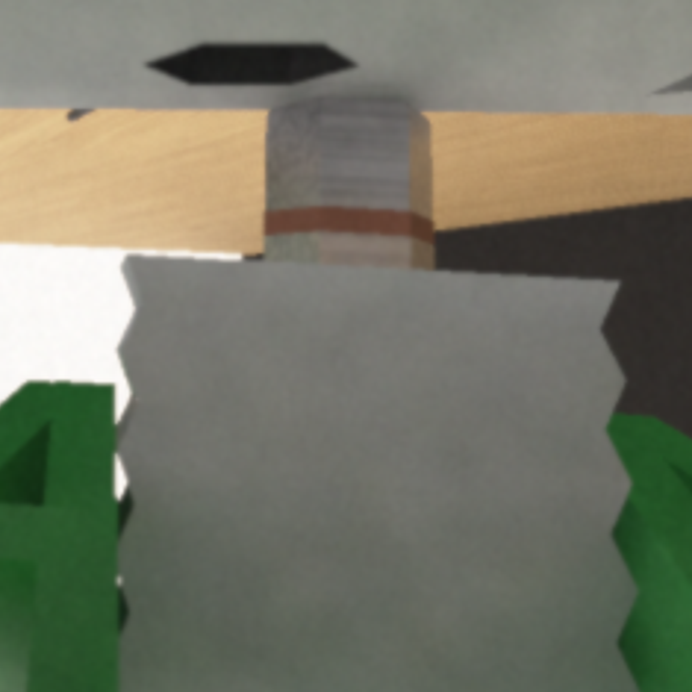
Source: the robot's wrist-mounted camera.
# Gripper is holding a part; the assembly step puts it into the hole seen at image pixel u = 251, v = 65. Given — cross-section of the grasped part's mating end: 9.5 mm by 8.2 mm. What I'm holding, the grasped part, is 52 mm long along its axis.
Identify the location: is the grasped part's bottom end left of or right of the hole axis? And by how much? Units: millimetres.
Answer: 5 mm right
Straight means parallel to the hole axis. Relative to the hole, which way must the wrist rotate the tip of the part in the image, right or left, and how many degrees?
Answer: Left, 3 degrees
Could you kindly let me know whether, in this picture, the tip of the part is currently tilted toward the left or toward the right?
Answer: The tip is tilted toward the right.
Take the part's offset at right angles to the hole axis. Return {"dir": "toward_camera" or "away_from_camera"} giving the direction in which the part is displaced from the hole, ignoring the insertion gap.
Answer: {"dir": "away_from_camera"}
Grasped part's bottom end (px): (348, 112)
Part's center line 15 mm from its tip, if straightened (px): (362, 385)
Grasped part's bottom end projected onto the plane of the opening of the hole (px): (348, 103)
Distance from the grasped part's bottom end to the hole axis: 12 mm
